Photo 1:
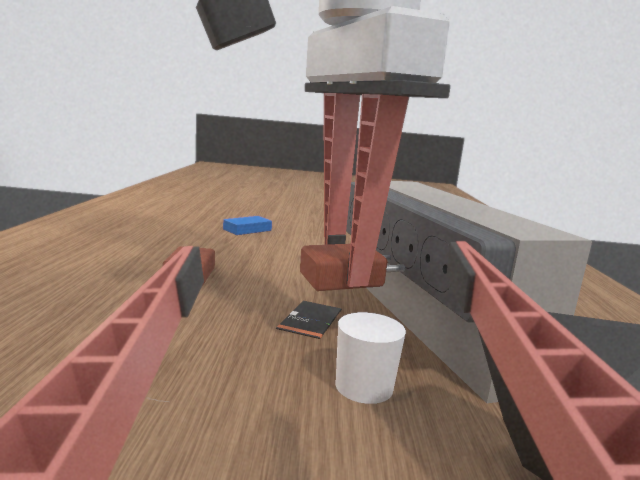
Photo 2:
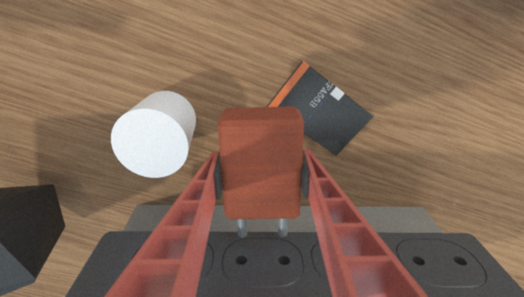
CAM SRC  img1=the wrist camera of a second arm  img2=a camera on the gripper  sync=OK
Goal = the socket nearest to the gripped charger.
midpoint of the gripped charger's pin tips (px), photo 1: [396, 262]
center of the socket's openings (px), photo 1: [403, 243]
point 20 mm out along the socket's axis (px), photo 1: [375, 243]
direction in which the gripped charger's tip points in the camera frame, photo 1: [0.94, -0.03, 0.34]
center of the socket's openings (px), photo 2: [262, 260]
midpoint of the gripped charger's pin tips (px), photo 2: [262, 234]
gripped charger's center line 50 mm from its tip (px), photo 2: [260, 137]
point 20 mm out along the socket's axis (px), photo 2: [264, 224]
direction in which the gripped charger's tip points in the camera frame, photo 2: [0.02, 0.91, 0.42]
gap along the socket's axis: 3 mm
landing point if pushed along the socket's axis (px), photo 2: [262, 239]
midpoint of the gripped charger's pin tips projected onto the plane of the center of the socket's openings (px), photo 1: [401, 262]
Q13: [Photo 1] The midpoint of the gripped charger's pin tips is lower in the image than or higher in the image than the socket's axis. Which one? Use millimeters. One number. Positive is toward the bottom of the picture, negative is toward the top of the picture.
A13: 12
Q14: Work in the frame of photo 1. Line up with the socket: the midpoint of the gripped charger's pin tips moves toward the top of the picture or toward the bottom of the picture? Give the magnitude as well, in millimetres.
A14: up, 12 mm
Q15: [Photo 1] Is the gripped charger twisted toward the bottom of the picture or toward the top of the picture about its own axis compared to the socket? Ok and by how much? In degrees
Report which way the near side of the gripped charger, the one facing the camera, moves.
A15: down, 1.1 degrees
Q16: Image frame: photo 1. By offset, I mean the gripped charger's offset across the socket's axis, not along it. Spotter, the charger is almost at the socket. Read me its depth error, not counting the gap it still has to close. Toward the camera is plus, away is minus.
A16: -4 mm
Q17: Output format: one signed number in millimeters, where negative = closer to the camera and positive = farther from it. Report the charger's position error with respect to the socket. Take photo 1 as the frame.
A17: 4
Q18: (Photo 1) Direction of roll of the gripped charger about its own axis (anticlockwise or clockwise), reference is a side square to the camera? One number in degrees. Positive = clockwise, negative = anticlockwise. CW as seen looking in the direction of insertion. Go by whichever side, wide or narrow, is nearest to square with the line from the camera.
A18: 21.1
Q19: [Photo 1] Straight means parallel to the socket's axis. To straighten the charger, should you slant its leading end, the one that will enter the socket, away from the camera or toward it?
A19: toward
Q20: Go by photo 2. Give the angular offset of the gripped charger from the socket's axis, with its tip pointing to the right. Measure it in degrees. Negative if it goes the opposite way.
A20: 2.5
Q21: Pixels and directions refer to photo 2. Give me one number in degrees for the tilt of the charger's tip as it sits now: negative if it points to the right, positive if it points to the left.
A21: -2.5°
